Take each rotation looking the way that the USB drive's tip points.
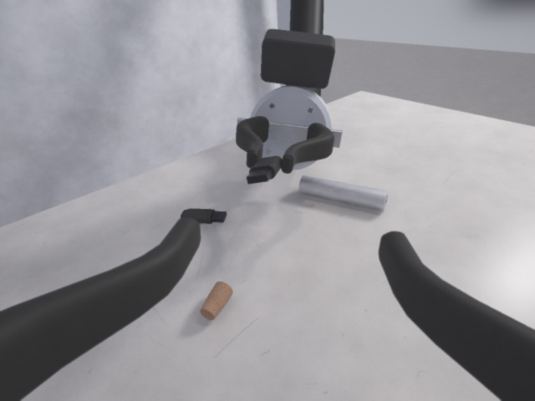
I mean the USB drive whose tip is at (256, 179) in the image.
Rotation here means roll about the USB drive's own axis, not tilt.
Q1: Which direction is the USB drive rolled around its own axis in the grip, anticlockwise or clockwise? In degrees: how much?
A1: clockwise, 17°
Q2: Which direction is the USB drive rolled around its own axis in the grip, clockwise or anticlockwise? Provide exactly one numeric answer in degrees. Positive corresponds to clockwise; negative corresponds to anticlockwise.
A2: 17
